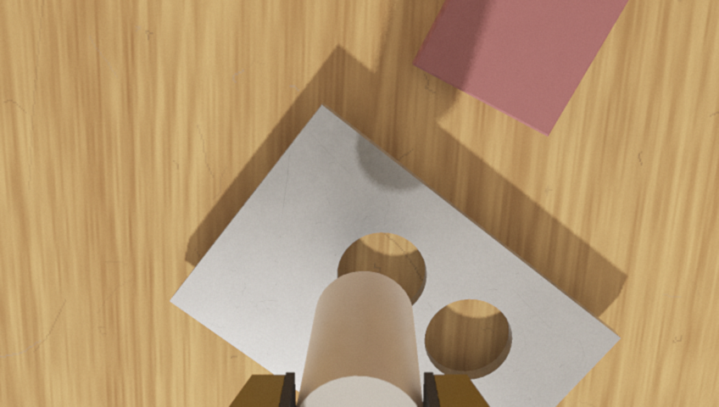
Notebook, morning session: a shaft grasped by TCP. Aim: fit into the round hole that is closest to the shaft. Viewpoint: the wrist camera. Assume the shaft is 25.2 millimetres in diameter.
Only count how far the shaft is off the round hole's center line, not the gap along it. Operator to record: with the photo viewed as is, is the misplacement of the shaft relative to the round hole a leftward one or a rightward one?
Leftward
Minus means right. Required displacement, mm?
-5.4 mm
